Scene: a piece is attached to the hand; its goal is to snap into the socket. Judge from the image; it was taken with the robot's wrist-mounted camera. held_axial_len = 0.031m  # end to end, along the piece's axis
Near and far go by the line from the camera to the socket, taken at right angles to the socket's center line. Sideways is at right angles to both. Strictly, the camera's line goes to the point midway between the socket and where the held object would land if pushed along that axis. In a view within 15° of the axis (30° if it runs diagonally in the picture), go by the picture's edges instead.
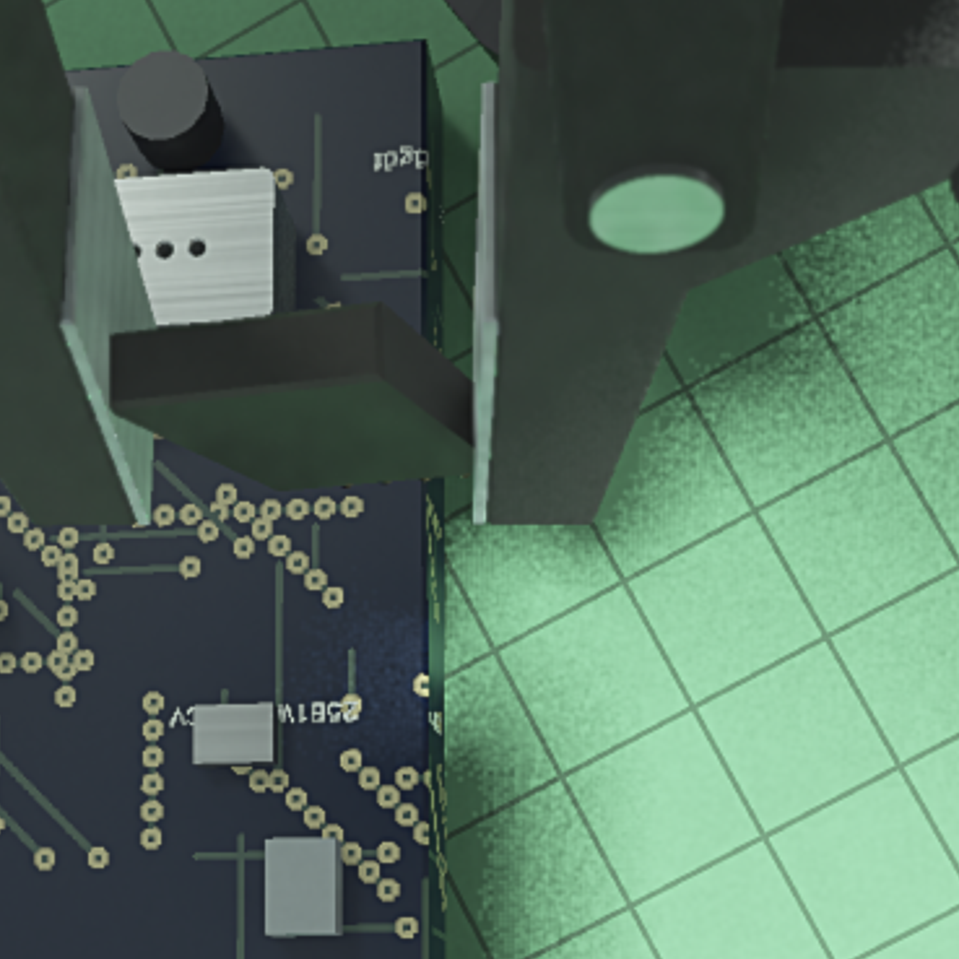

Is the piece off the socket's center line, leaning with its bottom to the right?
yes

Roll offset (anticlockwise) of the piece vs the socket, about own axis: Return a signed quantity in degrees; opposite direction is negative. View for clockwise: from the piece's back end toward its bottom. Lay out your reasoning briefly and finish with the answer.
Across its bottom, its midline runs from [424, 465] to [424, 481]
Matched to the socket, that would run from [424, 465] to [424, 481]
So it's rolled about 0°
=> 0

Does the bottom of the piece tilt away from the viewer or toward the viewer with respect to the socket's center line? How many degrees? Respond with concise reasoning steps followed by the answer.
Bottom at [424, 473]
30 mm back along its center line: [246, 361]
If it were straight, that would be at [338, 261]
The difference has a component of 31.8 px toward the viewer
At about 20.45 px/mm, that's 31.8 / 20.45 = 1.6 mm
Its back end leans asin(1.6 / 30) = 3° that way, so its bottom points away from the viewer
=> away, 3°

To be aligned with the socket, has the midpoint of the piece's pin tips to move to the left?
yes

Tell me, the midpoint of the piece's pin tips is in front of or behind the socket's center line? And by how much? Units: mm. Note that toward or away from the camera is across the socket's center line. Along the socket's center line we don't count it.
in front, 34.6 mm

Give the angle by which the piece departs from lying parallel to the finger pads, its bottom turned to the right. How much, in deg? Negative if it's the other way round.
15

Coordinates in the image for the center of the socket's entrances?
[132, 252]

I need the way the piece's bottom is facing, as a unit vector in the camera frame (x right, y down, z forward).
[0.30, -0.04, 0.95]

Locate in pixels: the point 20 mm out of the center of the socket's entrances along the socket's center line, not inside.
[44, 118]

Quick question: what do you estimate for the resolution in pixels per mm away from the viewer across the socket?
12.1

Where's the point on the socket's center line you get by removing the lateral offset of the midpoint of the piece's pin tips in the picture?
[40, 111]

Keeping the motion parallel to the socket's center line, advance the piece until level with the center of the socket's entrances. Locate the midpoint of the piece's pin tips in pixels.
[461, 565]
